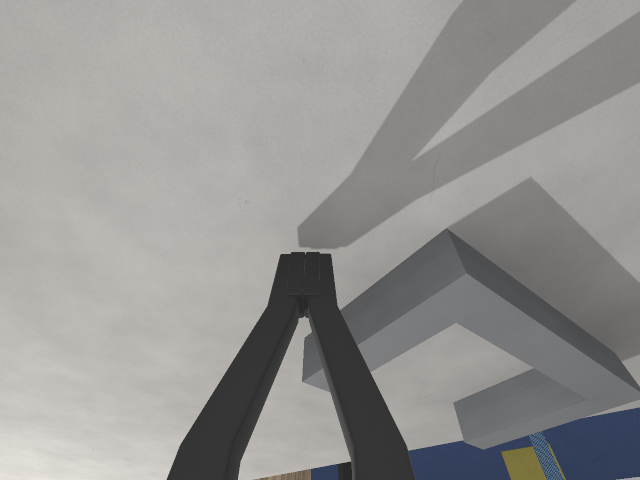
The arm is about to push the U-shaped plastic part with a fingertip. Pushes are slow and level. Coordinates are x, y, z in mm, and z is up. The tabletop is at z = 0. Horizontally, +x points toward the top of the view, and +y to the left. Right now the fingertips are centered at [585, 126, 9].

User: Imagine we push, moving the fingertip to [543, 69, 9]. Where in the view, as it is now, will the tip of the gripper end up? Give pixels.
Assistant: [416, 321]

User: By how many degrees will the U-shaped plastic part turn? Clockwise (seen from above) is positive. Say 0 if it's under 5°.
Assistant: 0

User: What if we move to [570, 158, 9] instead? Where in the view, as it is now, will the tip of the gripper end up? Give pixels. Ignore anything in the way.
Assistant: [239, 284]

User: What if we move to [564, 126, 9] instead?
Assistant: [307, 293]
